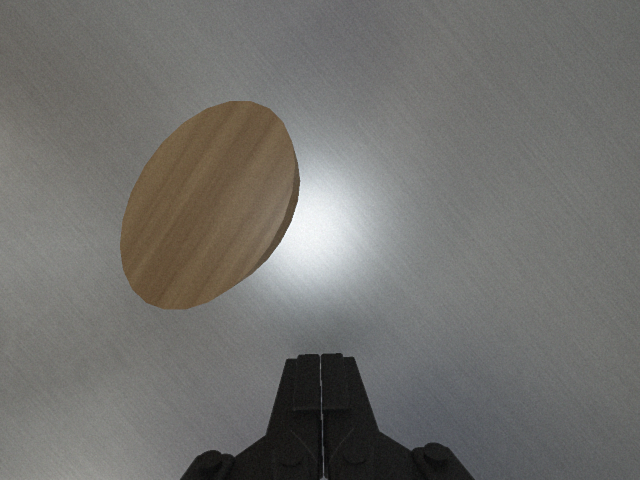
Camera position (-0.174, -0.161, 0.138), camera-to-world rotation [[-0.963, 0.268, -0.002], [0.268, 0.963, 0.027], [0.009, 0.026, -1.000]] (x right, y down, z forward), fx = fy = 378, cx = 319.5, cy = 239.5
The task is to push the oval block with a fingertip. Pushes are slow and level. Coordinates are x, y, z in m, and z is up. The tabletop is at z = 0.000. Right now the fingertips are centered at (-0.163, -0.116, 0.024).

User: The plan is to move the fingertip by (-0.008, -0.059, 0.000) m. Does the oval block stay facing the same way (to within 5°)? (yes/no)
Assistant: no

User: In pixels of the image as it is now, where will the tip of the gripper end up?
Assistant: (294, 187)
